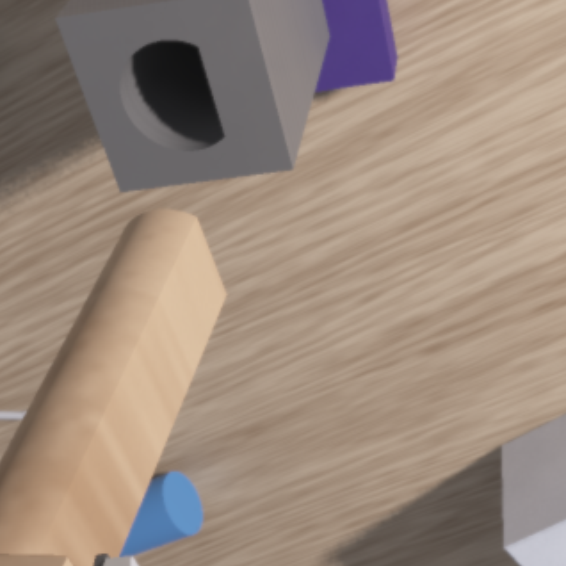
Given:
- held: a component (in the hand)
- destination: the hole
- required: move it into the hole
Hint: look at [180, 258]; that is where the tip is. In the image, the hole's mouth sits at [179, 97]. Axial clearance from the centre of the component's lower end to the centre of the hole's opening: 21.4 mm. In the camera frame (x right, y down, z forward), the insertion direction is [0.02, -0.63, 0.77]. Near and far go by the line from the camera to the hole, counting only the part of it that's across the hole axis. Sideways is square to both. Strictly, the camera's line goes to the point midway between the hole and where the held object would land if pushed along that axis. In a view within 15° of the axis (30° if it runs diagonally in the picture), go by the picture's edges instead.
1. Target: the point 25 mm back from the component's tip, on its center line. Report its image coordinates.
[122, 380]
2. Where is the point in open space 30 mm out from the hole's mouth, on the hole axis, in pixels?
[131, 193]
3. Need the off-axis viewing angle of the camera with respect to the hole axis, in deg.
27
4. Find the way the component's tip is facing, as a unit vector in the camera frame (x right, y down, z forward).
[0.14, -0.72, 0.68]
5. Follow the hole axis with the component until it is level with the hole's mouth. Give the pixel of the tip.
[207, 187]
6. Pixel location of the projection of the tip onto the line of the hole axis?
[146, 163]
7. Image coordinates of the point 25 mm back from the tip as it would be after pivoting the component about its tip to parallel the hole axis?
[139, 362]
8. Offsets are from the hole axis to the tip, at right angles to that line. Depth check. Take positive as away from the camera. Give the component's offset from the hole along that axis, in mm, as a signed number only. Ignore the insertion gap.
+12.1
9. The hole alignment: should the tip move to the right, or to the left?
left
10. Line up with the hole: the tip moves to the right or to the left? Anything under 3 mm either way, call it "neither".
left
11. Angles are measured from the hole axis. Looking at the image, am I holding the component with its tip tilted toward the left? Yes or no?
No
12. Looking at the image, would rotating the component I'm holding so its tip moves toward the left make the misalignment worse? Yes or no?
No
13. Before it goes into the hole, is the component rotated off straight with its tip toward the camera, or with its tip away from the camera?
It's rotated with its tip toward the camera.
